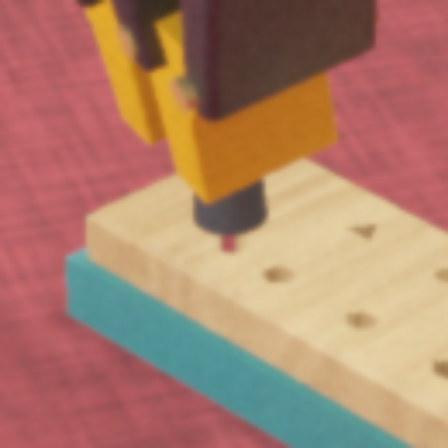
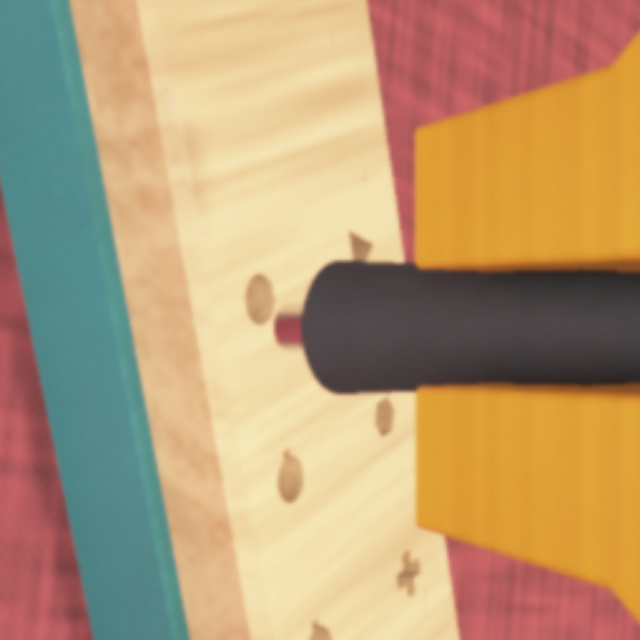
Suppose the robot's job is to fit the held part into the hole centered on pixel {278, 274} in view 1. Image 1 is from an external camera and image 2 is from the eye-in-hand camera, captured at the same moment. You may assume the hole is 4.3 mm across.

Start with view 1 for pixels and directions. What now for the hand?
Tilt the held part's rear end 3° to the right, pivoting on its leading end. Shift the held part 6 mm to the right and 6 mm further from the camera. Then slide it straight in.
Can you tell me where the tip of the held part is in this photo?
(232, 246)
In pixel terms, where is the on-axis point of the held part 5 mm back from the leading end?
(230, 215)
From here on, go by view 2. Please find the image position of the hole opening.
(260, 299)
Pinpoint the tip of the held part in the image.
(287, 327)
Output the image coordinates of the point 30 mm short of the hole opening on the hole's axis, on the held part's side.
(613, 294)
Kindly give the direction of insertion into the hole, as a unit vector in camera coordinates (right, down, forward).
[-0.76, 0.00, 0.64]
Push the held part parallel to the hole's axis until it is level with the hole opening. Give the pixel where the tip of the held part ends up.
(202, 327)
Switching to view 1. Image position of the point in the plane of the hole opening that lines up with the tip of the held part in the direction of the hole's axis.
(233, 297)
